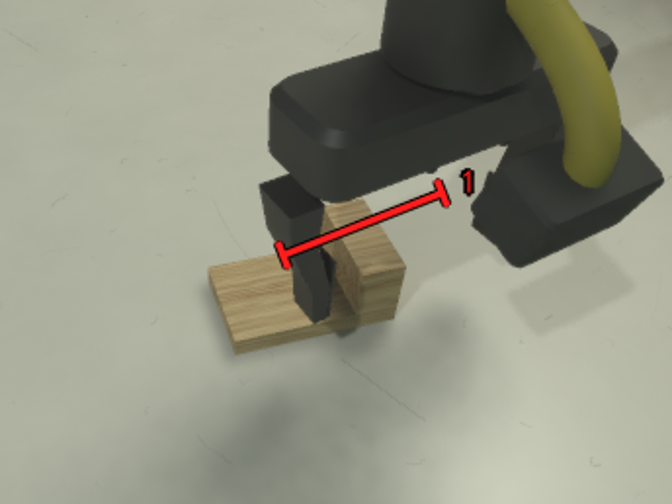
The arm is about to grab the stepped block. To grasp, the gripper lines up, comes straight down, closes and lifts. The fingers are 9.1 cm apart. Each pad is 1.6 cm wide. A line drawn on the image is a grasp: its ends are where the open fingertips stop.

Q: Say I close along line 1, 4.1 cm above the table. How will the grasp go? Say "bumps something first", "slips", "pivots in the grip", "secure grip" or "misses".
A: misses
